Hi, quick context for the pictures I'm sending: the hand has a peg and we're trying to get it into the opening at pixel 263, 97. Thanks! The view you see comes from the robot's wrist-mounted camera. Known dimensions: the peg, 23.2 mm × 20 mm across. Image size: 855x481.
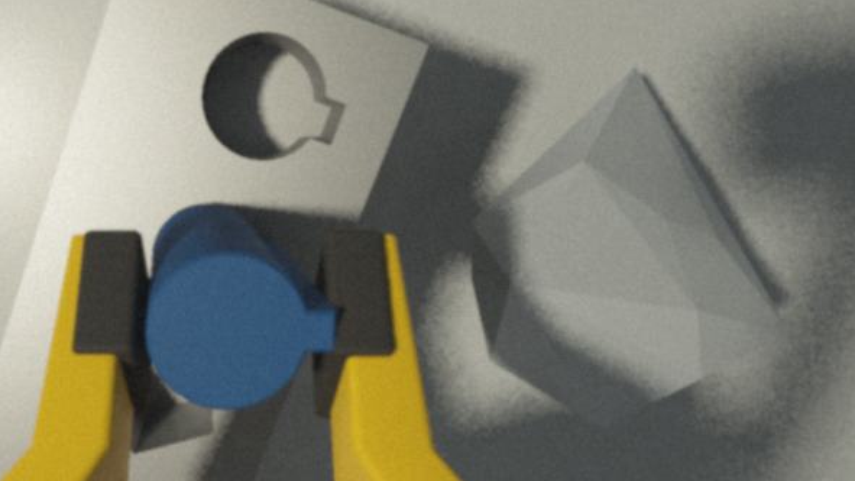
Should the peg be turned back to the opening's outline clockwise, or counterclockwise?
clockwise

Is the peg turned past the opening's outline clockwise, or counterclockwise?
counterclockwise

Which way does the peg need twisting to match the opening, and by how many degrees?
Clockwise, 20°

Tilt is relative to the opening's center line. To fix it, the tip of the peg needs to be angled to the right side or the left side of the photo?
It needs to be angled to the right side.

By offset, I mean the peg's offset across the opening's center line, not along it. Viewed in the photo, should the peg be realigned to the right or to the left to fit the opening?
Right

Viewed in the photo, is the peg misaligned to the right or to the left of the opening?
Left

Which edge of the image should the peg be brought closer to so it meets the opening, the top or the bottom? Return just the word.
top
